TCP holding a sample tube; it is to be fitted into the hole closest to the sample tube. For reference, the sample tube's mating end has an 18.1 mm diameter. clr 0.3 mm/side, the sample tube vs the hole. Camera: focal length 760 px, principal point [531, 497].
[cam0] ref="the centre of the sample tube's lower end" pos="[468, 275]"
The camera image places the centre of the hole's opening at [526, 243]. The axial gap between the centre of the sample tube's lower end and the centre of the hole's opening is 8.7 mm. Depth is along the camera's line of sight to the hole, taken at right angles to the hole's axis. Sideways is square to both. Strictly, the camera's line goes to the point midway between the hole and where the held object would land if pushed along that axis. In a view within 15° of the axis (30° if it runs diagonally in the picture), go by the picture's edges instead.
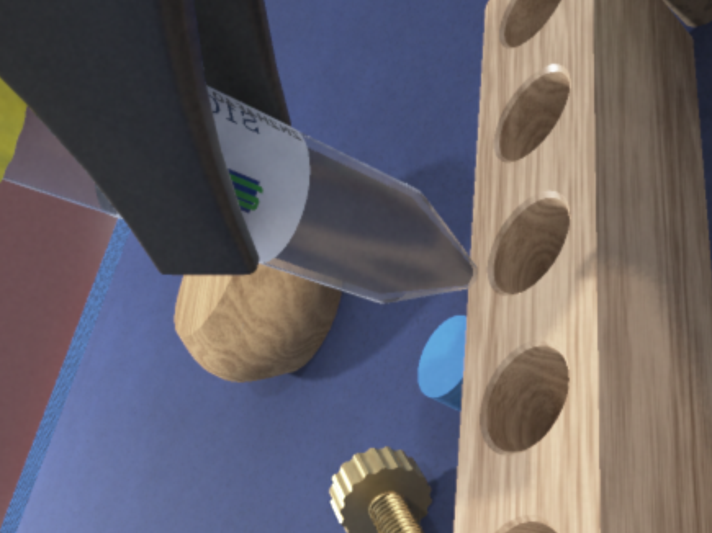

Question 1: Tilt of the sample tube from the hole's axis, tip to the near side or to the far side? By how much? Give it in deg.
Far side, 11 deg
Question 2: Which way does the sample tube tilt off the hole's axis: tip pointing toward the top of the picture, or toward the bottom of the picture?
Up
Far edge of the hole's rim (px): [503, 228]
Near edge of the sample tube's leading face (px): [475, 280]
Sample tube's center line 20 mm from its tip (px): [374, 237]
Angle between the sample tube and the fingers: 46 deg
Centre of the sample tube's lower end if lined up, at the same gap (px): [491, 217]
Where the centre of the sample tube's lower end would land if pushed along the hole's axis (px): [504, 298]
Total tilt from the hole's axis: 13 deg
